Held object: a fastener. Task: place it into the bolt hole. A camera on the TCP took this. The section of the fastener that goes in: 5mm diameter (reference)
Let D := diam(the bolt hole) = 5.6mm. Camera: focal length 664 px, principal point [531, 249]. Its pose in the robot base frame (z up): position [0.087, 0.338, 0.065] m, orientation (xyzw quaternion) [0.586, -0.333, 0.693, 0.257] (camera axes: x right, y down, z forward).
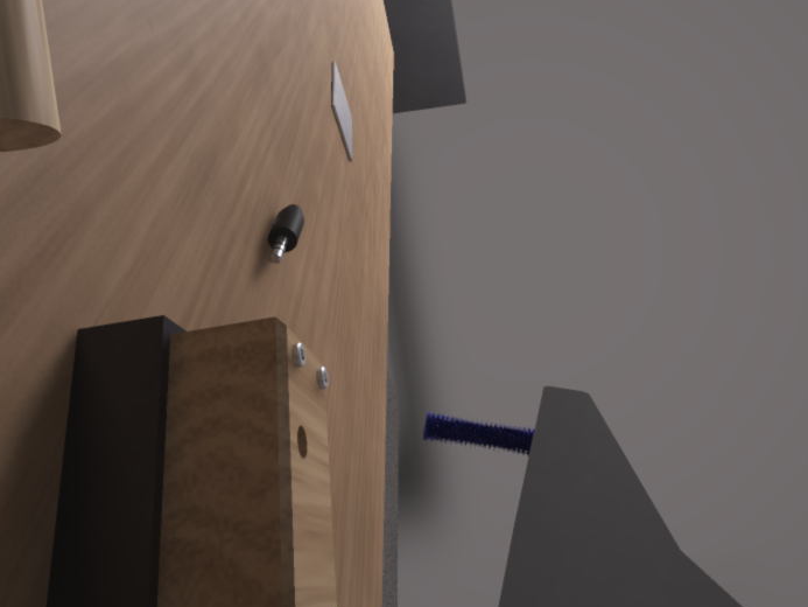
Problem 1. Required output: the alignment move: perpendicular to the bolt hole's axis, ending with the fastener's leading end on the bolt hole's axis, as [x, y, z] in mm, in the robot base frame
[-0.2, 2.6, 0.0]
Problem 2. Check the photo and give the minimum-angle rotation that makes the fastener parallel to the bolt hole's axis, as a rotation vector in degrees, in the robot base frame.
[-9, 16, 0]
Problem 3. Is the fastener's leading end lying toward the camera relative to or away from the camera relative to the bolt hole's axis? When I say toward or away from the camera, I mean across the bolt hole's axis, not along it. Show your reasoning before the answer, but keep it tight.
Leading end at [425, 425], bolt hole at [302, 442]
Gap along the axis ≈ 20.2 mm
Pushed straight in, it lands at [306, 447]
Its miss has a component of 4.0 px away from the camera
Scale that way ≈ 1.69 px/mm
Offset = 4.0 / 1.69 = 2.4 mm
Answer: away
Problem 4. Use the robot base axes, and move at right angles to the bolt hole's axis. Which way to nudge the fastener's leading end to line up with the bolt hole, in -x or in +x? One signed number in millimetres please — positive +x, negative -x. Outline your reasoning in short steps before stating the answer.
Move down in the image ≈ -1.0 mm, along [-0.89, -0.46, 0.00]
Move away from the camera ≈ -2.4 mm, along [0.46, -0.89, 0.00]
x: -1.0 × -0.89 + -2.4 × 0.46 = -0.2 mm
Answer: -0.2
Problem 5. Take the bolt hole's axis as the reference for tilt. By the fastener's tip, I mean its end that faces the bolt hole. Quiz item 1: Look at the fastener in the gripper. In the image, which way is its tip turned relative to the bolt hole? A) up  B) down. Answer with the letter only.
A
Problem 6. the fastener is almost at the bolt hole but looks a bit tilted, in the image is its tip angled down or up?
its tip is angled up.
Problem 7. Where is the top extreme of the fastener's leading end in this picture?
[428, 411]
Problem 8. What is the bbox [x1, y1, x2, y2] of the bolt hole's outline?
[297, 425, 307, 459]
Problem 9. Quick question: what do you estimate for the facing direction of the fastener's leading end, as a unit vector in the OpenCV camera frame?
[-0.99, -0.16, -0.03]
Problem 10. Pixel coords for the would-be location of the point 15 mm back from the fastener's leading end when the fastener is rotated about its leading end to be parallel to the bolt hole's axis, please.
[511, 409]
